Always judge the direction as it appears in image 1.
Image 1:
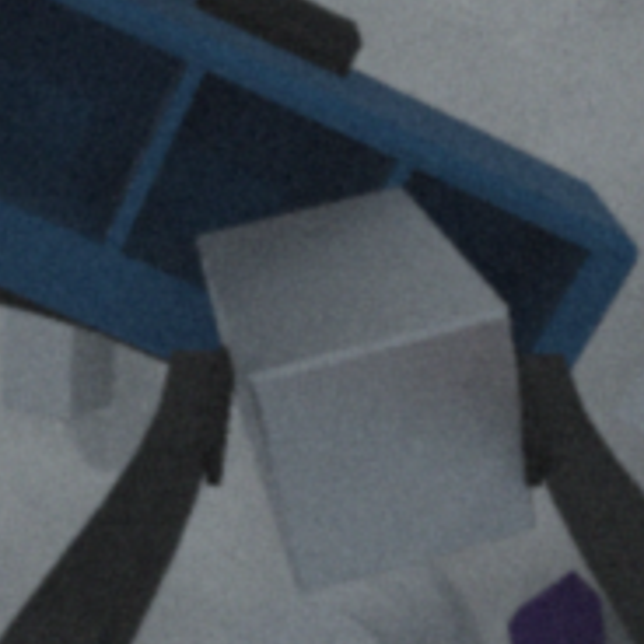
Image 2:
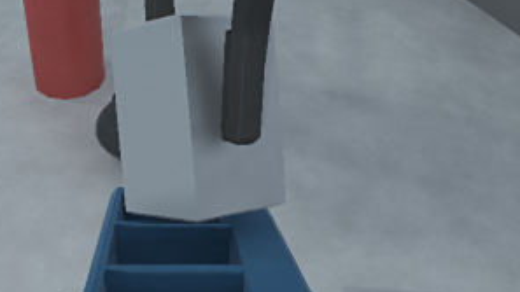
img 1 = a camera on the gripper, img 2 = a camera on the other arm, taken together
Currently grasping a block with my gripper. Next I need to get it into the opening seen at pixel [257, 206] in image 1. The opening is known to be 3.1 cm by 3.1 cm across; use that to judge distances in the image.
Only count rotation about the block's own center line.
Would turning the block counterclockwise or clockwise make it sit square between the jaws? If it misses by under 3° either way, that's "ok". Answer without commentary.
clockwise
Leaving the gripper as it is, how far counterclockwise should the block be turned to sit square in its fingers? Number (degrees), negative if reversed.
-12
